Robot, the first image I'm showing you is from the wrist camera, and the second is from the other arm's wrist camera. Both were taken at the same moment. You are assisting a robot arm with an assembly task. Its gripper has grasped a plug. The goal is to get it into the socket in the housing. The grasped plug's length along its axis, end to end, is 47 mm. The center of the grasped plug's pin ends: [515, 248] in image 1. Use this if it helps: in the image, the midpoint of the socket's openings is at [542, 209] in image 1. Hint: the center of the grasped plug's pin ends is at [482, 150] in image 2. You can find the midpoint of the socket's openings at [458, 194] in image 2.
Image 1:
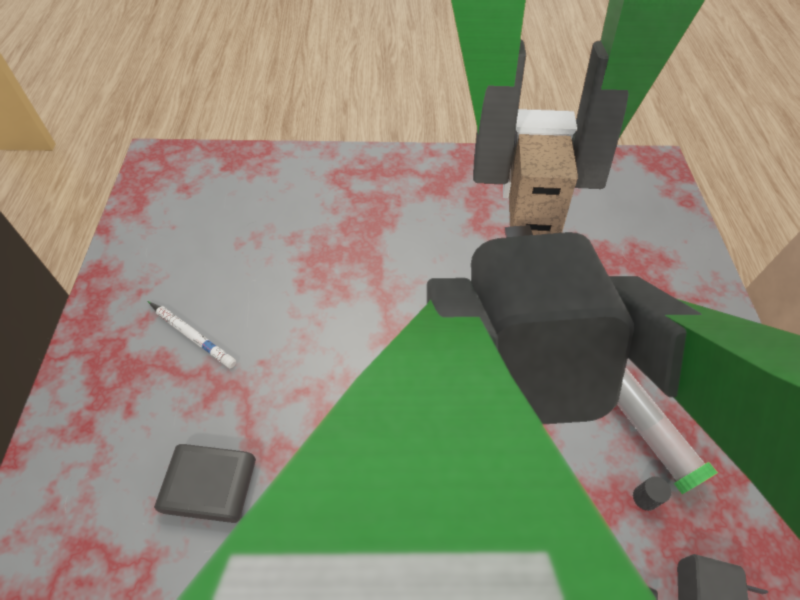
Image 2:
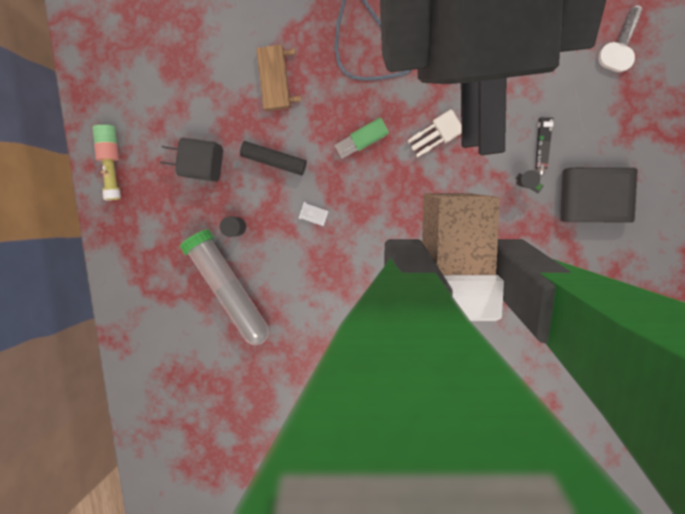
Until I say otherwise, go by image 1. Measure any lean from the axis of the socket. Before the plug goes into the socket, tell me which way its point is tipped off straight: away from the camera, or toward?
Away
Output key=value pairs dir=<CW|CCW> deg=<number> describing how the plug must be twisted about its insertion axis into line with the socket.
dir=CW deg=5
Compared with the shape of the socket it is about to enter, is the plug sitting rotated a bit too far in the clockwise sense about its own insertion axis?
No
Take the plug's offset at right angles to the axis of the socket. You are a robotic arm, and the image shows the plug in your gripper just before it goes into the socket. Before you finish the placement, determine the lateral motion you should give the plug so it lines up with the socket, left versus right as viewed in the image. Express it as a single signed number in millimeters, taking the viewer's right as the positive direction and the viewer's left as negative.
+7.5 mm
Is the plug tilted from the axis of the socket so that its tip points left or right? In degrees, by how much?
left, 9 degrees
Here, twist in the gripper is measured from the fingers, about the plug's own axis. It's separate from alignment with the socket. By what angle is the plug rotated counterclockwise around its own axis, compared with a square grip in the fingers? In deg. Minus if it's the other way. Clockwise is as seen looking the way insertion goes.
5
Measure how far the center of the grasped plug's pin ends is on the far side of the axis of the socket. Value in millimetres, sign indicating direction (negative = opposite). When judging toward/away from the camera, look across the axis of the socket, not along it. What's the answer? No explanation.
2.6
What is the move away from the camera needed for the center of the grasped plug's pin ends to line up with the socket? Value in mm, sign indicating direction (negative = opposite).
-2.6
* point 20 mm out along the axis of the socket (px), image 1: [547, 262]
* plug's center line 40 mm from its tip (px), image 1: [549, 352]
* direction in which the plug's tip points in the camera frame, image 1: [0.00, -0.61, 0.79]
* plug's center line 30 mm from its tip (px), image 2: [482, 23]
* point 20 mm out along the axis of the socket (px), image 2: [461, 113]
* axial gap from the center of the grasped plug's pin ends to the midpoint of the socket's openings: 11.4 mm
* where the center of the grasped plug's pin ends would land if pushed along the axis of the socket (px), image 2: [480, 194]
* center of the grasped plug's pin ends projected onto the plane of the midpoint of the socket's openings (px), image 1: [514, 220]
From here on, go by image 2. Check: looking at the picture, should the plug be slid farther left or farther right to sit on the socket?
Farther left
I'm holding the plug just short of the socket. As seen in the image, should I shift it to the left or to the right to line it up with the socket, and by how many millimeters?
To the left, 5.5 mm
